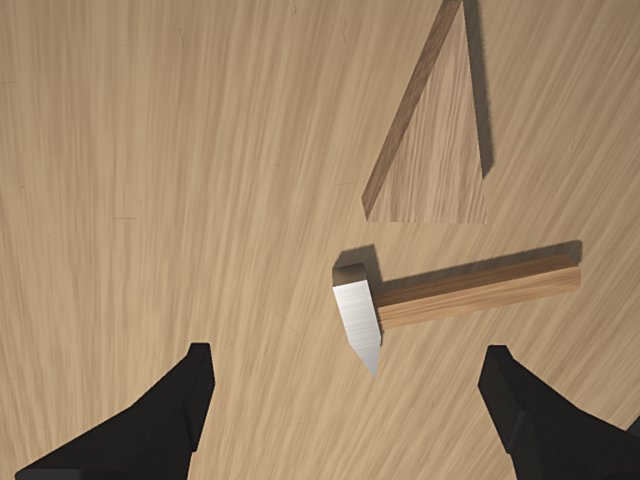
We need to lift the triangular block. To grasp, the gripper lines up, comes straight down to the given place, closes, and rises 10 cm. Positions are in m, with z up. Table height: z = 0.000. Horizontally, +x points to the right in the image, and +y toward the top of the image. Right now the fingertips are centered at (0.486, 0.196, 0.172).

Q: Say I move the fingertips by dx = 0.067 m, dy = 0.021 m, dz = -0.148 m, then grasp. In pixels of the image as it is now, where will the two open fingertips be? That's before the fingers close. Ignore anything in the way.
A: (377, 155) and (514, 156)

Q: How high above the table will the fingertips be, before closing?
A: 0.024 m

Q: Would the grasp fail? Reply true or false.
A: false

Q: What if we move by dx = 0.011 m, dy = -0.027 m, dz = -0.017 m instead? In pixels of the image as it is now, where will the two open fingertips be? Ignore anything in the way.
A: (261, 383) and (482, 384)

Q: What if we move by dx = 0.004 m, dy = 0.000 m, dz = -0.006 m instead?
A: (228, 349) and (486, 351)

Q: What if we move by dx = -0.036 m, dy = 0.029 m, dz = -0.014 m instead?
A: (92, 258) and (365, 260)
